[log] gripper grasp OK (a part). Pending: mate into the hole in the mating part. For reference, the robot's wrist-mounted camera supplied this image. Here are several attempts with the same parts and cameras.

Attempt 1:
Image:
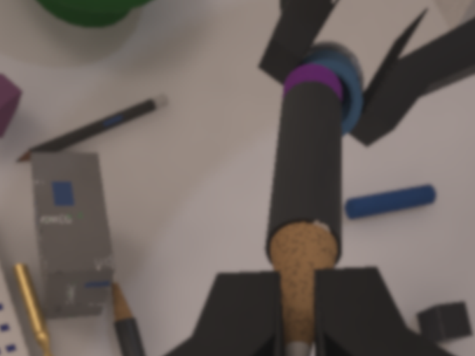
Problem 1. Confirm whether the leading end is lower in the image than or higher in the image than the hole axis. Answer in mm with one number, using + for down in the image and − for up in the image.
-4.8
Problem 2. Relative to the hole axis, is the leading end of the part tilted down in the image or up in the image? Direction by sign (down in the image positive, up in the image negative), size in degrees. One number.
-18.6
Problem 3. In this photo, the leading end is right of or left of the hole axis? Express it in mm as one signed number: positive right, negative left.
-2.4
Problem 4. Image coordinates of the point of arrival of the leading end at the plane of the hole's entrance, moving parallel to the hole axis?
(314, 83)

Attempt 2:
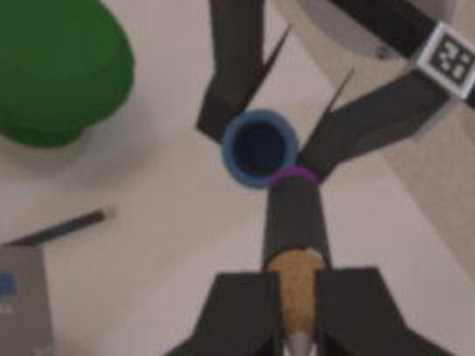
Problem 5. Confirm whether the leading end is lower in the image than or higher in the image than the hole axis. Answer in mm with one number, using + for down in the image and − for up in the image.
10.3
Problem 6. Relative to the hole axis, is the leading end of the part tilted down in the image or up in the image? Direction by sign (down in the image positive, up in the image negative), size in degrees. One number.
-11.9
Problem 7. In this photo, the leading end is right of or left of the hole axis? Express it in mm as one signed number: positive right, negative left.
9.2
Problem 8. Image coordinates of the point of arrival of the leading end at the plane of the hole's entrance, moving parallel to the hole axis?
(293, 190)

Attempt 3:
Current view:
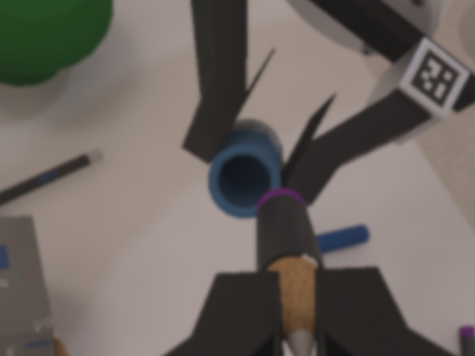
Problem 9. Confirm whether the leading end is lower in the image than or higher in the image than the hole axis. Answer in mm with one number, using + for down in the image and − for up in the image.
6.0
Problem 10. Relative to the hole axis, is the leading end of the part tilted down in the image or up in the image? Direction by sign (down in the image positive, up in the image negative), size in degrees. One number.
2.2
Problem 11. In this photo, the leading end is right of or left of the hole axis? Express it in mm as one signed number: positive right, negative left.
10.2
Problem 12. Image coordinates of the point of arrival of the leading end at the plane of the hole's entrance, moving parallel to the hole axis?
(281, 204)

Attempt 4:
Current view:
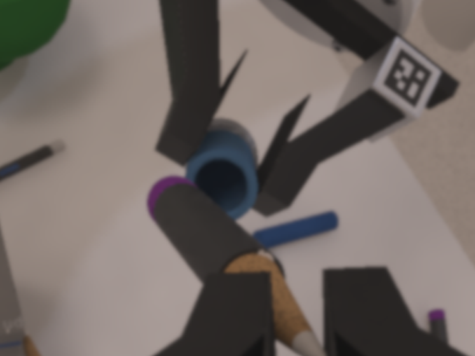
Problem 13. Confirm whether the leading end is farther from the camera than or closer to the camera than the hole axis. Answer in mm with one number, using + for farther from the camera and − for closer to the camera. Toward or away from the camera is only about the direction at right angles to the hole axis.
2.8
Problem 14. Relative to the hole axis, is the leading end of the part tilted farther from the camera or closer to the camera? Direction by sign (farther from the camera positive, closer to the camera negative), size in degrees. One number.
4.6
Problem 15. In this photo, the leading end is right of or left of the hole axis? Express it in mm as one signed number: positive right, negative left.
-11.8
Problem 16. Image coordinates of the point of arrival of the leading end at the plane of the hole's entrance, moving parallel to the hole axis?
(176, 189)

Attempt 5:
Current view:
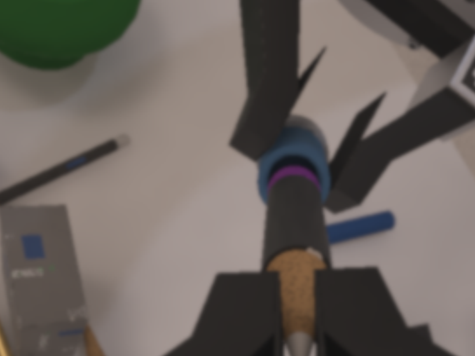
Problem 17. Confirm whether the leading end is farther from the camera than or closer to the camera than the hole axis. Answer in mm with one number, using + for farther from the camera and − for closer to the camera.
0.0
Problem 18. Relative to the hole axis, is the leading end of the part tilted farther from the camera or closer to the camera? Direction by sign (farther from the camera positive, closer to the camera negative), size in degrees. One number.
0.0
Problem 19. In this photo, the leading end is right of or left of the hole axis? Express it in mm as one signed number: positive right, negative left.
0.0
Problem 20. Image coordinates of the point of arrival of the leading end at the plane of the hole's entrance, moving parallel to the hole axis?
(293, 183)

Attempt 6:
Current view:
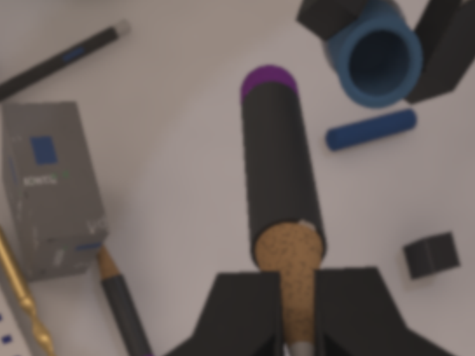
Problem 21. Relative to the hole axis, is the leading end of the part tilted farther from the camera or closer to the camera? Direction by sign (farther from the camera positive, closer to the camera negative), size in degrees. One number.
-11.1
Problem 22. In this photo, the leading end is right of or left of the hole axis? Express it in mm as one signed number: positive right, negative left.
-26.6
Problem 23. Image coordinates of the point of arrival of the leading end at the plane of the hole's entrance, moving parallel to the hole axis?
(268, 87)

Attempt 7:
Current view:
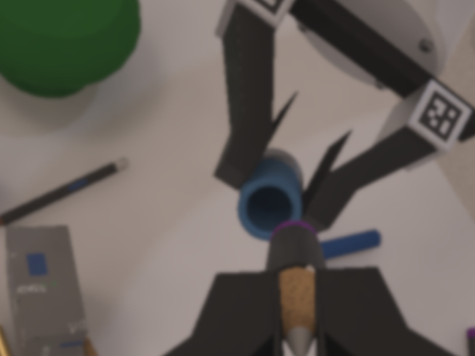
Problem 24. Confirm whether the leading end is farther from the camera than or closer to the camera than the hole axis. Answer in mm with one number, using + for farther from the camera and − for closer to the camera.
1.4
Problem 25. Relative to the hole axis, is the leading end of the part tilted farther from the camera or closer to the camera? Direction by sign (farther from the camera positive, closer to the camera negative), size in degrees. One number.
9.3
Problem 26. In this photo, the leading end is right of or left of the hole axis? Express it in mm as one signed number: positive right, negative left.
7.6
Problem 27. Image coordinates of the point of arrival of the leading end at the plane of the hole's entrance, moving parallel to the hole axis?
(293, 215)
